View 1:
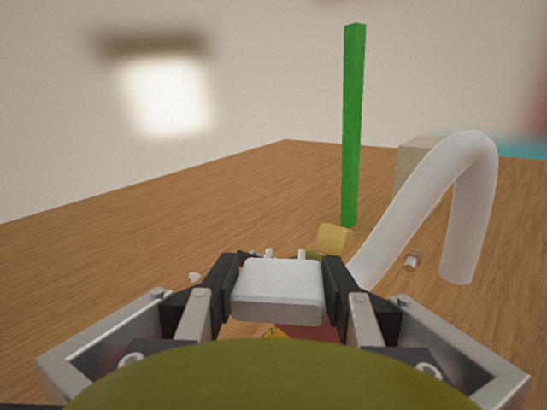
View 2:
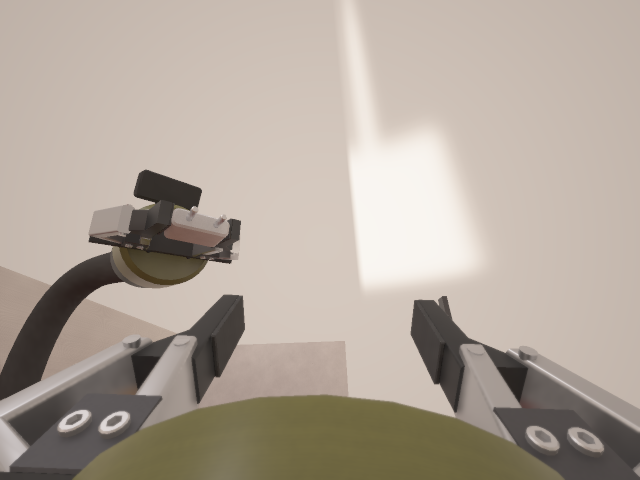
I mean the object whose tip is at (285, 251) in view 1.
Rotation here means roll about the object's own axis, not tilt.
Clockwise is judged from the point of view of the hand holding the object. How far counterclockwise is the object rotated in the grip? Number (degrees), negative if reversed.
3
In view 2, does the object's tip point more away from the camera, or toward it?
toward
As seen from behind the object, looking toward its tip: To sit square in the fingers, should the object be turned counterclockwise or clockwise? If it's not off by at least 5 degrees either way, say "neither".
neither
